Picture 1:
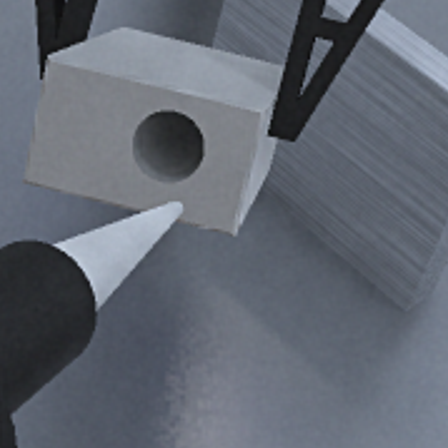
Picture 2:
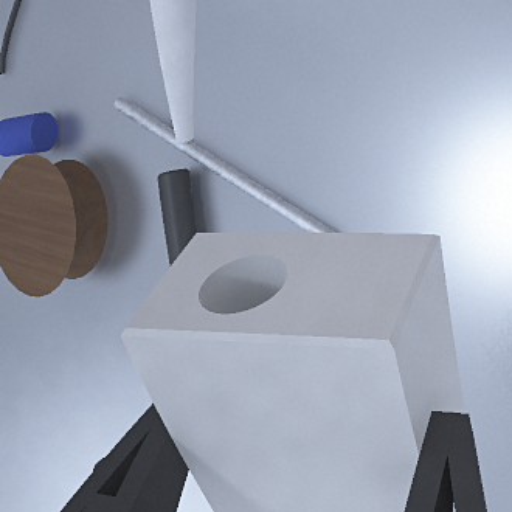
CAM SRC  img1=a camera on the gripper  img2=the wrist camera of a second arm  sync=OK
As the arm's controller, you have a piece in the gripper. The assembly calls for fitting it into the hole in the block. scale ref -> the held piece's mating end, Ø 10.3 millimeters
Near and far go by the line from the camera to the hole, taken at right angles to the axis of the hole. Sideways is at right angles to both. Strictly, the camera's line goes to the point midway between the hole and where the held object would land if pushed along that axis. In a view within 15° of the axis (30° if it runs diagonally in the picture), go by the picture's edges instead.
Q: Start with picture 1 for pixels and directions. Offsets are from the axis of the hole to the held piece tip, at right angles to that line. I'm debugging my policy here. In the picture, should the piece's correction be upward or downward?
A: Upward
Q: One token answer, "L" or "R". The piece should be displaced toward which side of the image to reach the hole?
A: L
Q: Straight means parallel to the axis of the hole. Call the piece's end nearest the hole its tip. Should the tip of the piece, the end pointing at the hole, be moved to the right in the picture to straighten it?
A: No
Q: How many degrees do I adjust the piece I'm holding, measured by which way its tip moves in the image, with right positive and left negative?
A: -8°
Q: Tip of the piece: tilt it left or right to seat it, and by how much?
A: Left by 8°
